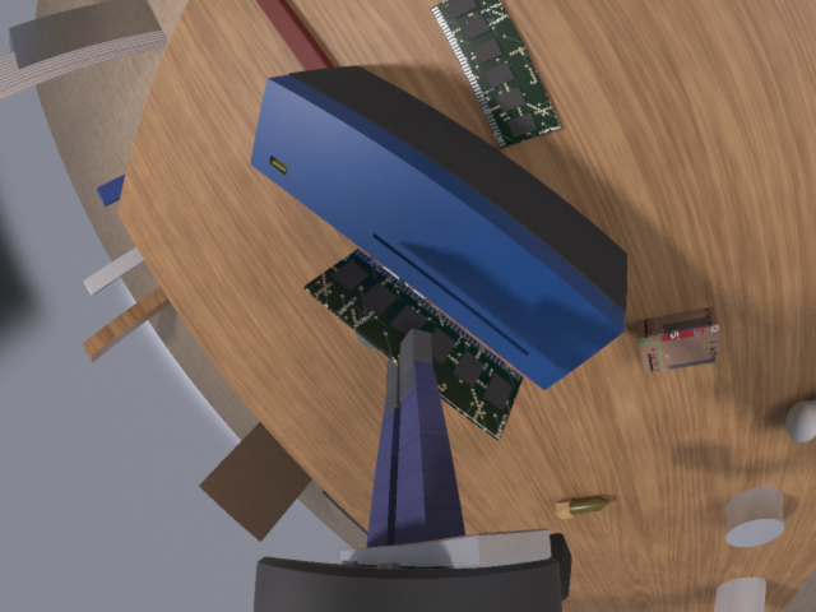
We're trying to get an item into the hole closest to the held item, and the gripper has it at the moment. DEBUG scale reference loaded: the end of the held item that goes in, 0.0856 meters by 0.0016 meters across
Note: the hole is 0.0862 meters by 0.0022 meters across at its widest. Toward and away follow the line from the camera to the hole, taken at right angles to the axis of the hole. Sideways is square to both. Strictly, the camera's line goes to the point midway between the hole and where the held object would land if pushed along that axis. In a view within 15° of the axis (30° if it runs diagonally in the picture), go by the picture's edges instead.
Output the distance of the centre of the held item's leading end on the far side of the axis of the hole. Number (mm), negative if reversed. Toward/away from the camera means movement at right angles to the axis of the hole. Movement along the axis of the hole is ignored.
-1
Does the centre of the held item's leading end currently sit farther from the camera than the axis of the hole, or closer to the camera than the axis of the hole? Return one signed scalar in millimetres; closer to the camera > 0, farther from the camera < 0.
1
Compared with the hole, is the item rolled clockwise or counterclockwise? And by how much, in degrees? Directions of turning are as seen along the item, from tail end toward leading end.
0°
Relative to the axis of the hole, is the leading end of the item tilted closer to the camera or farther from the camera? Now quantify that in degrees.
farther, 5°
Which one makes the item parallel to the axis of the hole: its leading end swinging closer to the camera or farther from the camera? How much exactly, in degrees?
closer, 5°
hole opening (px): [451, 294]
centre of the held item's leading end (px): [440, 313]
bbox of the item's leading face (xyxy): [360, 251, 519, 375]
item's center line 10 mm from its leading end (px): [430, 326]
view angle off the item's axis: 39°
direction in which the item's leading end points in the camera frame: [0.45, -0.48, 0.75]
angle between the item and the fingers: 32°
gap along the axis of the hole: 15 mm
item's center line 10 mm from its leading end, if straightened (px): [429, 328]
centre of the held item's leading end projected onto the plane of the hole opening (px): [454, 294]
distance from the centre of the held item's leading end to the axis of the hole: 2 mm
